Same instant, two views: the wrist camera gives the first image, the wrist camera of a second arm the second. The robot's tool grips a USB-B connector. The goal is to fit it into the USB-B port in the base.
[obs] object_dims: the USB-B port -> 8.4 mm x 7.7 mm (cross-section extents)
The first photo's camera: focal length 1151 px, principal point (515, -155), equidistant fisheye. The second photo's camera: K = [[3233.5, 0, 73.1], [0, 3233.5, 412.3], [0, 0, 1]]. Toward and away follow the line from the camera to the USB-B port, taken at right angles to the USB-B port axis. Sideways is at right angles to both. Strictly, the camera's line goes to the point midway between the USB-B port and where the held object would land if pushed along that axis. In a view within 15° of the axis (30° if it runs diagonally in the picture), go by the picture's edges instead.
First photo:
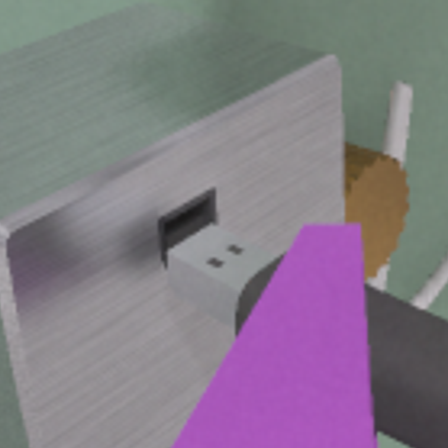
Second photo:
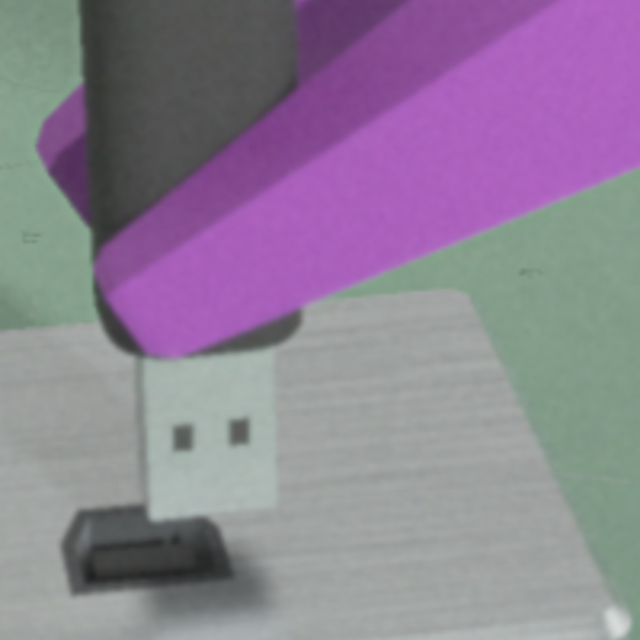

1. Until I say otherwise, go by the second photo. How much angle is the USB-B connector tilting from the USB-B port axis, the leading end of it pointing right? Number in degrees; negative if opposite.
+1
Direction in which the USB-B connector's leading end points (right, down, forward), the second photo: [0.05, 0.90, 0.43]
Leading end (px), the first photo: (188, 261)

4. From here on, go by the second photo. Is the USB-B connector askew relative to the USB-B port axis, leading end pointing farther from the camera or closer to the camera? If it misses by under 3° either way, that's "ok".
Closer

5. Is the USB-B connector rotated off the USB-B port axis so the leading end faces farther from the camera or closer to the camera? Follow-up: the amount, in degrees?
6° closer
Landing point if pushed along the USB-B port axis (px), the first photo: (167, 251)

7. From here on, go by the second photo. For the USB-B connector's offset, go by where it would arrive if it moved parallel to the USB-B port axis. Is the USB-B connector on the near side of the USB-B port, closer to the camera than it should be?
No

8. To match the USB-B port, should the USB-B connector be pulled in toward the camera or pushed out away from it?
Pulled in
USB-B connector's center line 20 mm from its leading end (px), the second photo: (193, 197)
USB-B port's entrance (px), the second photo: (142, 545)
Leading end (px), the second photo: (203, 491)

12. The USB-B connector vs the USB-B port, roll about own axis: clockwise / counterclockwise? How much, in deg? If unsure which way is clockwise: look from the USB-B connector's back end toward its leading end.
1° counterclockwise
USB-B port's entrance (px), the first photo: (189, 236)

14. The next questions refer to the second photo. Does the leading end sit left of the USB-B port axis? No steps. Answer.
No

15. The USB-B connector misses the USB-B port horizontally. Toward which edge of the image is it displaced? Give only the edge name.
right
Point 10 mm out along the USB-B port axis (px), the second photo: (138, 411)
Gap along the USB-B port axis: 3.5 mm
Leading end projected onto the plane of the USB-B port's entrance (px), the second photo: (204, 537)
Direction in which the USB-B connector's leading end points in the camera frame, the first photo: [-0.88, -0.23, 0.42]
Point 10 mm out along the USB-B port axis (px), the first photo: (252, 262)

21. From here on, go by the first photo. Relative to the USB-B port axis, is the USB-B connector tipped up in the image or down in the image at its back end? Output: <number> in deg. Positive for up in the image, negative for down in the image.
-5

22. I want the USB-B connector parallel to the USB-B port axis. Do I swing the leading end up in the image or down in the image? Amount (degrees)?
5° down
